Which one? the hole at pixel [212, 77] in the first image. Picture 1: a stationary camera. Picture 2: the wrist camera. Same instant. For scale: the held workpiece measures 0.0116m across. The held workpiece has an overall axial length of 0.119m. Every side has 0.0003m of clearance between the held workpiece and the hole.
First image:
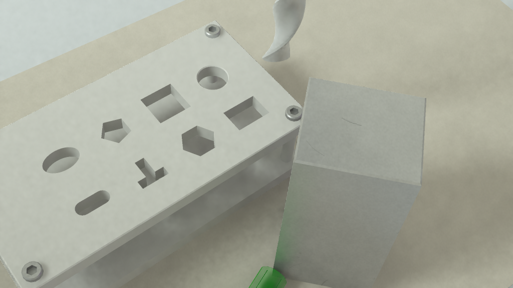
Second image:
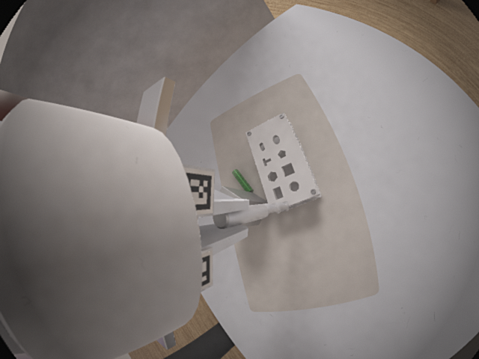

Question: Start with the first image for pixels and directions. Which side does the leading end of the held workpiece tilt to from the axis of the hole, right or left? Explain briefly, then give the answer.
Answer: Leading end at (276, 56)
20 mm back along its center line: (285, 19)
If it were straight, that would be at (280, 19)
The difference has a component of 5.2 px right
At about 2.75 px/mm, that's 5.2 / 2.75 = 1.9 mm
Its rear end leans asin(1.9 / 20) = 5° that way, so its leading end points left
Answer: Left
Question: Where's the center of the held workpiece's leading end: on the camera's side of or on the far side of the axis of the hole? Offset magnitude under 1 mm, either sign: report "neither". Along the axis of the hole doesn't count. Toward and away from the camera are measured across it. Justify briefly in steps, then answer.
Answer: The first image: leading end at (276, 56), hole at (212, 77)
The second image: leading end at (286, 206), hole at (294, 186)
Let g be the gap along the axis, d the offset away from the first image's camera, and s the offset to the right in the first image
s ≈ 24.2 mm
In the first image it looks 8.3 mm out along the axis: 0.65 g + 0.76 d - 0.05 s = 8.3
In the second image it looks -3.5 mm out along the axis: 0.28 g - 0.95 d - 0.15 s = -3.5
Solving: g = 11.0 mm, d = 3.1 mm
Answer: Far side
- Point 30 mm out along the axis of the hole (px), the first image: (213, 23)
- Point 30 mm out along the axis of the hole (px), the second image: (287, 182)
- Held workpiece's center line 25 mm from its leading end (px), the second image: (279, 207)
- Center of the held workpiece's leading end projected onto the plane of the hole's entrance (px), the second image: (289, 206)
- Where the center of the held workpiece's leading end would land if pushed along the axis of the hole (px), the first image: (273, 75)
